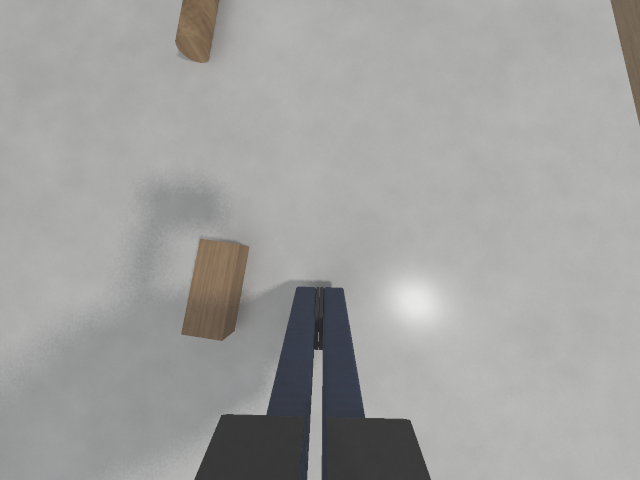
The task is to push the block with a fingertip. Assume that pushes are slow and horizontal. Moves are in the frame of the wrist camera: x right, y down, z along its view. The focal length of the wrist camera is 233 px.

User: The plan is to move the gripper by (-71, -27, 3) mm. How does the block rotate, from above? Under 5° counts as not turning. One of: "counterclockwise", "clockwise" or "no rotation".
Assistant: counterclockwise

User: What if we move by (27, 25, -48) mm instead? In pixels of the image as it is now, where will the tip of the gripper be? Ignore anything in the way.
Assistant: (394, 408)

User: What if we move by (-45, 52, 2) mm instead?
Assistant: (239, 391)
